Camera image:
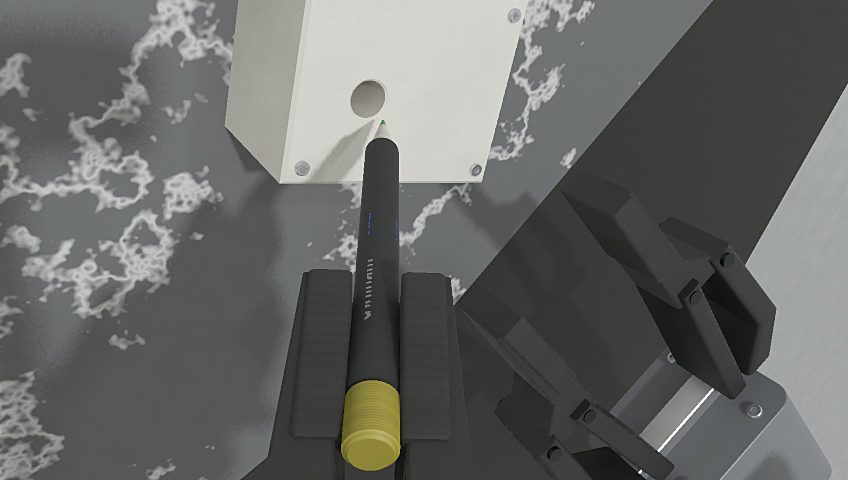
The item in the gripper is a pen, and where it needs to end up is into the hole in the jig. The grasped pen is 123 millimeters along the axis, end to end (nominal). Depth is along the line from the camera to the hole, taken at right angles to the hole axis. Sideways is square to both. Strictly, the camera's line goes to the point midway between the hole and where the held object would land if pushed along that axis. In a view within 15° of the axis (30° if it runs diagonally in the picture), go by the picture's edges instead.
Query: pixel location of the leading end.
[383, 121]
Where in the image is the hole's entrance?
[369, 100]
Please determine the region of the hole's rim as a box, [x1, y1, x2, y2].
[351, 81, 386, 118]
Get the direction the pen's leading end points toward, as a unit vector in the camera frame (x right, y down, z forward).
[-0.03, -0.54, 0.84]
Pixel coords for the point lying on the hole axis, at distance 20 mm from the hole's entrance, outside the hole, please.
[402, 122]
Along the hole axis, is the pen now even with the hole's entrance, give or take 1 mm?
No
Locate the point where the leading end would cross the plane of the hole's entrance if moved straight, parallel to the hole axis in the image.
[369, 111]
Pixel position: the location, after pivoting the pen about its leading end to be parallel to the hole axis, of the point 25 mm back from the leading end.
[427, 152]
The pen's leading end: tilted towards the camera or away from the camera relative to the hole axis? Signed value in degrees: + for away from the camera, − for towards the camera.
22
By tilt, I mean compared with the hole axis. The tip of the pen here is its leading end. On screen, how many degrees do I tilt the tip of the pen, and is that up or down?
20°, down
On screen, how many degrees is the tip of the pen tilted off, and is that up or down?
20°, up
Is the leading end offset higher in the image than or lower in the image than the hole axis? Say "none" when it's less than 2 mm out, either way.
Lower
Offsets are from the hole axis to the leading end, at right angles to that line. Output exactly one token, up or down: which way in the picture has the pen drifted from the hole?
down
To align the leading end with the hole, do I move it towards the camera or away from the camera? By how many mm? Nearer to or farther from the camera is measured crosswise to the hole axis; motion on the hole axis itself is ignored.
2.4 mm towards
